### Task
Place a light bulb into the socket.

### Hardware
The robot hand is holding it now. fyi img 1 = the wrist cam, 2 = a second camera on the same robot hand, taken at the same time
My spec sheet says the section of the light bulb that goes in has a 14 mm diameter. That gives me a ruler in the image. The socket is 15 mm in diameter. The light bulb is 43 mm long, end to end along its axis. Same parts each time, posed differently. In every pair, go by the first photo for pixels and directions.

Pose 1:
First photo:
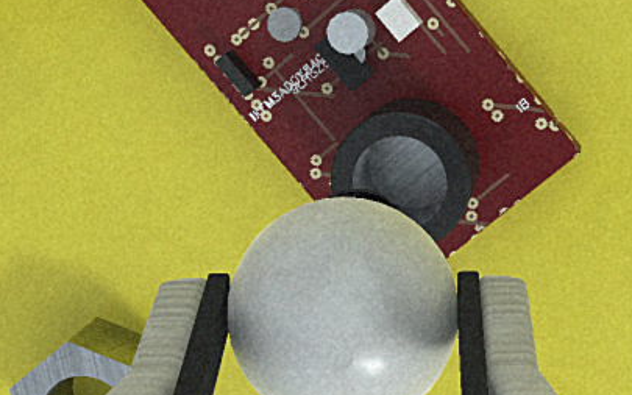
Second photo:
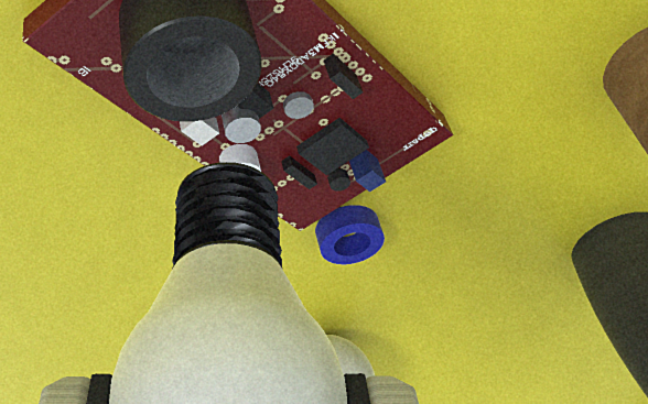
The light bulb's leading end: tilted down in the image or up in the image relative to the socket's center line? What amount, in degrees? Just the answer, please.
Up, 1°

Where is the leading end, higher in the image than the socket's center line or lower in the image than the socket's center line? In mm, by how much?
Lower, 1.3 mm

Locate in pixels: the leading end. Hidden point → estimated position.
(357, 235)

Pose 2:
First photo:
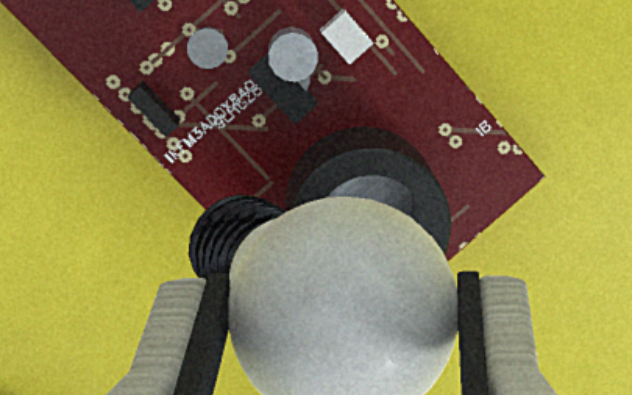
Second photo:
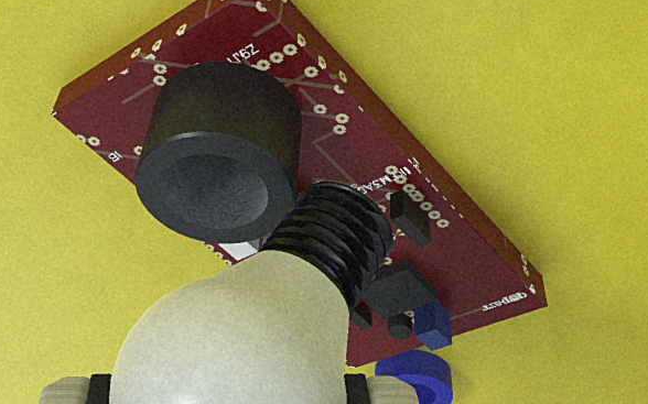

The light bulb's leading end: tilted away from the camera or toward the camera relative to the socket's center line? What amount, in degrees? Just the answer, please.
Toward, 3°

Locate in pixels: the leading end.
(236, 243)

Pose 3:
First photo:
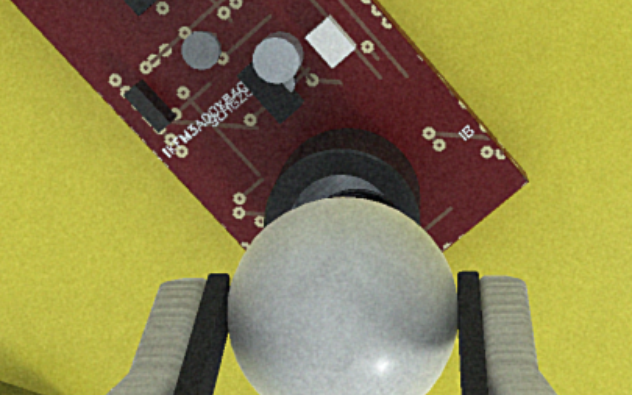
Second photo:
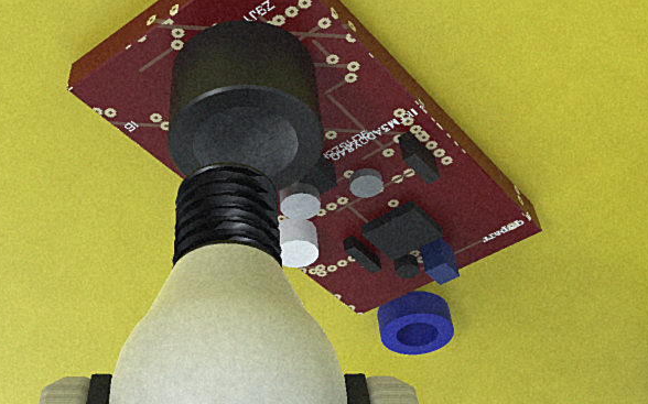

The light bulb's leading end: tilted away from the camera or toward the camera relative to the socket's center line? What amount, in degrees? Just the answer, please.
0°

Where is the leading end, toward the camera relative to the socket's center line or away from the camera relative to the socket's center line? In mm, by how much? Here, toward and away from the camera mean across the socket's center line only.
Toward, 1.6 mm

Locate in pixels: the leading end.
(357, 235)

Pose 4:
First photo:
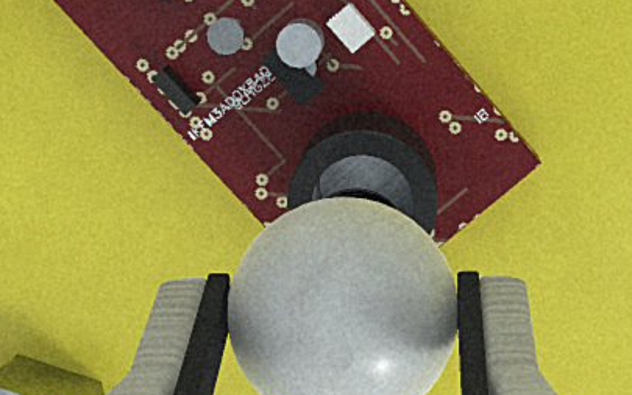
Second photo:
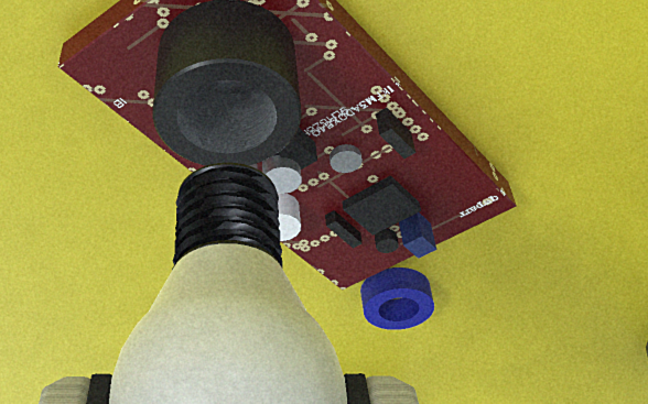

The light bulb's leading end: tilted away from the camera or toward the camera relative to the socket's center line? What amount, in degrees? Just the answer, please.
0°

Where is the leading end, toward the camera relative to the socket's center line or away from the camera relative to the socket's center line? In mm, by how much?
Away, 0.1 mm

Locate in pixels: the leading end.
(356, 235)
